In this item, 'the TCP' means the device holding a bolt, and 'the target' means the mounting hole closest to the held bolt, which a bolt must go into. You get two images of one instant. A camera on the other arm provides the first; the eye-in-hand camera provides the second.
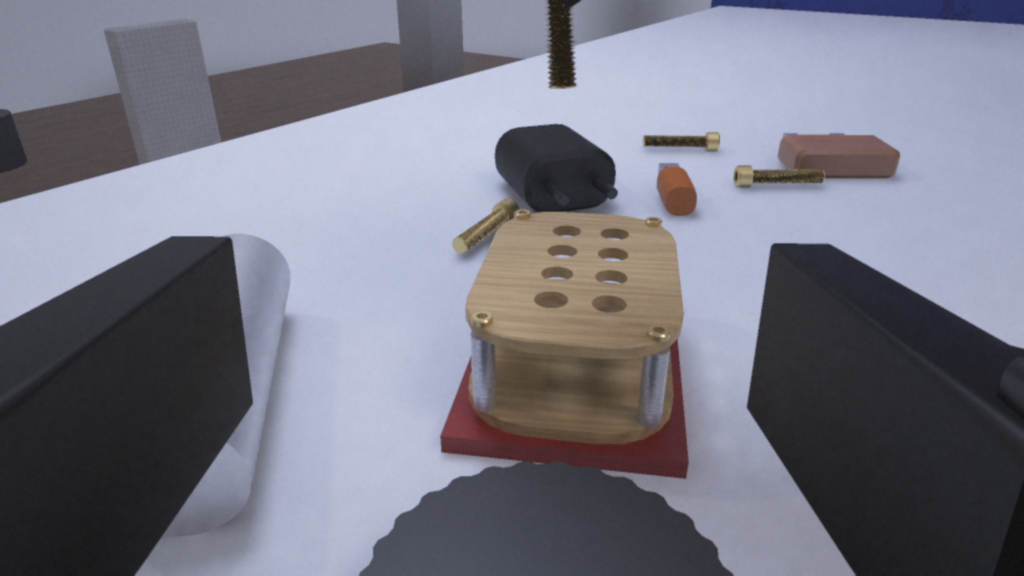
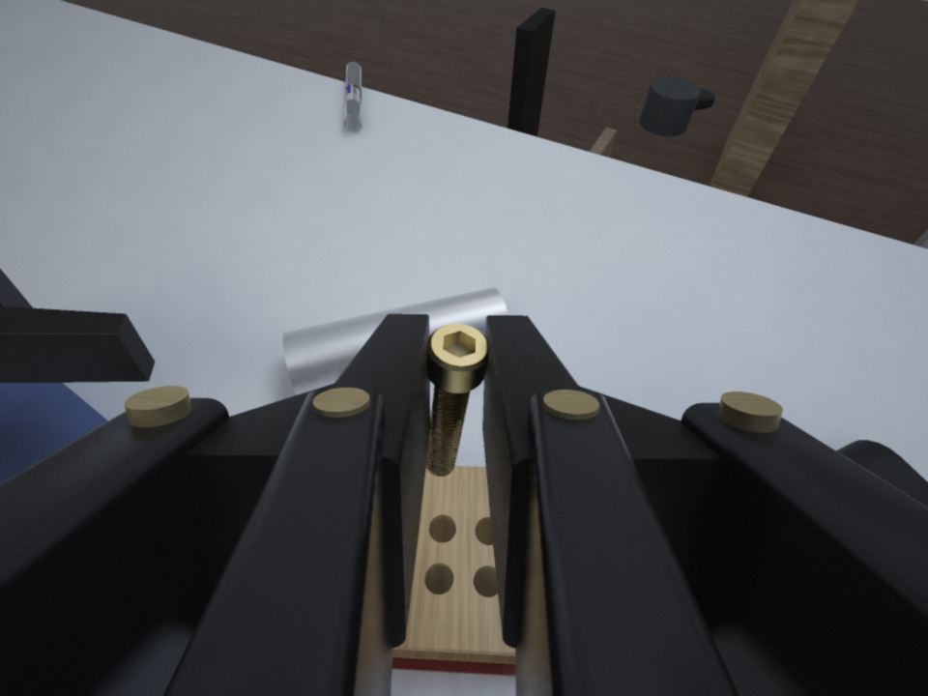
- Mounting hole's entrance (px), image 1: (557, 273)
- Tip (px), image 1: (562, 87)
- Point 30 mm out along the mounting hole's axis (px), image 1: (560, 145)
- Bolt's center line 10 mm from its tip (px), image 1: (560, 34)
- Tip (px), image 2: (440, 463)
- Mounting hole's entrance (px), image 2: (442, 528)
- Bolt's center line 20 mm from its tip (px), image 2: (449, 406)
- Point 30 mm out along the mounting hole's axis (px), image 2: (440, 486)
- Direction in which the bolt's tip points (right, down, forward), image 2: [-0.11, 0.66, 0.74]
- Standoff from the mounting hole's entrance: 0.0420 m
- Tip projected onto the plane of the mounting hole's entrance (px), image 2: (443, 528)
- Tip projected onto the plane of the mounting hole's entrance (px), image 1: (557, 273)
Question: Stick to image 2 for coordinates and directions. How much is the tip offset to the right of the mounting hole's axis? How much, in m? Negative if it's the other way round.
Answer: 0.0003
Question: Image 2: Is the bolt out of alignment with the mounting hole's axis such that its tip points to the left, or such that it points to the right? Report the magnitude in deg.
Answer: 6° left
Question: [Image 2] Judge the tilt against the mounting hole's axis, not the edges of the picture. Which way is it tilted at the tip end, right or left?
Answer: left
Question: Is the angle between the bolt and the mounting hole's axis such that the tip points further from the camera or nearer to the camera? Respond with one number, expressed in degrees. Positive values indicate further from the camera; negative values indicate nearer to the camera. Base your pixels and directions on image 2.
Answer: -4
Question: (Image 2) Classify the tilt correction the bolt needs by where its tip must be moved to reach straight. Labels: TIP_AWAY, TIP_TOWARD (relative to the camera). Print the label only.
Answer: TIP_AWAY
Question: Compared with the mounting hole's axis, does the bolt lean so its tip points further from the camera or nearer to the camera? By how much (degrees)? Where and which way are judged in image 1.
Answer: 6° nearer
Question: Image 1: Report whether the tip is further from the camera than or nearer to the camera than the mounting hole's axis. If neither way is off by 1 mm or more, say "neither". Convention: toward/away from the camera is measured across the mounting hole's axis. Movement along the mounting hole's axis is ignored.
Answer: neither
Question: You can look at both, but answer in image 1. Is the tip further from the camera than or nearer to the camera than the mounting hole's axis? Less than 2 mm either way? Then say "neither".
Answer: neither
